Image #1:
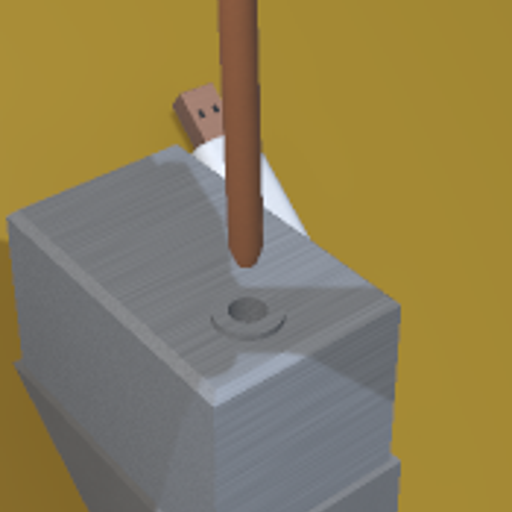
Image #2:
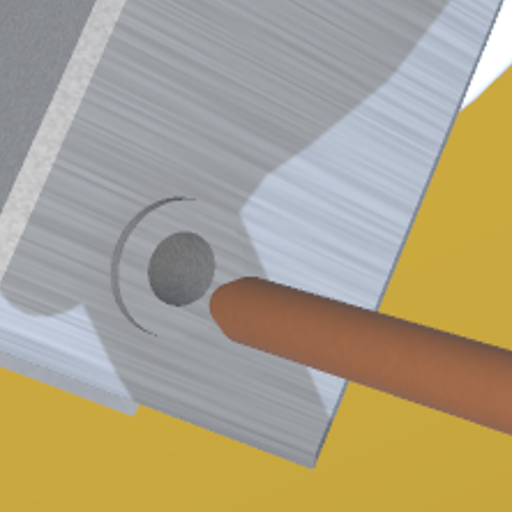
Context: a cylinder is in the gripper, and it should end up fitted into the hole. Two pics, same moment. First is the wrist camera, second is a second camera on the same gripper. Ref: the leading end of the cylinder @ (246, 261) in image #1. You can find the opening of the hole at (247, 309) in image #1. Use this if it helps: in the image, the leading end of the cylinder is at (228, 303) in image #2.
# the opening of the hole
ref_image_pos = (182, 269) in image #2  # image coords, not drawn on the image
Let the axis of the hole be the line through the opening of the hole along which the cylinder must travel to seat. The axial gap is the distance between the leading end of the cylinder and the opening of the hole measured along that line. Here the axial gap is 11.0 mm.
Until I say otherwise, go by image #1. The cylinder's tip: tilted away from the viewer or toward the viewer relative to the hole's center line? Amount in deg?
Away, 2°
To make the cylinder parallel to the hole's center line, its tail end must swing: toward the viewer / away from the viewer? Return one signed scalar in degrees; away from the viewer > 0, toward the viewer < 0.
2
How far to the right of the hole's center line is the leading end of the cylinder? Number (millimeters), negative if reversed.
-0.2
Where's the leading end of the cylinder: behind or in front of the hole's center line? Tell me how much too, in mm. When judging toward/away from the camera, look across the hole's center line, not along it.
In front, 2.4 mm
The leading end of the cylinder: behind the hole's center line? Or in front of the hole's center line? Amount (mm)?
In front, 2.4 mm
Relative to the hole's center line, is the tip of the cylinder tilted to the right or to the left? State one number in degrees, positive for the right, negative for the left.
2
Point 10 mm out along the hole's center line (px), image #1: (247, 256)
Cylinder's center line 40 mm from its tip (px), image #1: (237, 17)
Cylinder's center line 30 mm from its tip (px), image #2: (446, 372)
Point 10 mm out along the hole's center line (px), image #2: (247, 287)
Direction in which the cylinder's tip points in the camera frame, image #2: [-0.64, -0.09, 0.76]
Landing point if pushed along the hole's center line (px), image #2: (156, 282)
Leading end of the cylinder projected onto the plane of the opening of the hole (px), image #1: (246, 320)
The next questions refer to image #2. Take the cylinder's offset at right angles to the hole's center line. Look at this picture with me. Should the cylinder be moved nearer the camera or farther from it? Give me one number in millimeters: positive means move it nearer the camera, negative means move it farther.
-1.9 mm
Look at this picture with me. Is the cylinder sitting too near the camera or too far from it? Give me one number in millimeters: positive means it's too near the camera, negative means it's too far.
+1.9 mm
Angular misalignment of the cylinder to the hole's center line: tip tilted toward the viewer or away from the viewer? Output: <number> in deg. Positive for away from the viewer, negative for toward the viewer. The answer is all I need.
3
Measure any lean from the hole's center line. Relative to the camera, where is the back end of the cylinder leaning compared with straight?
Toward the camera
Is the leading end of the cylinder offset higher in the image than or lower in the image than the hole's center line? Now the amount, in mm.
Lower, 1.6 mm
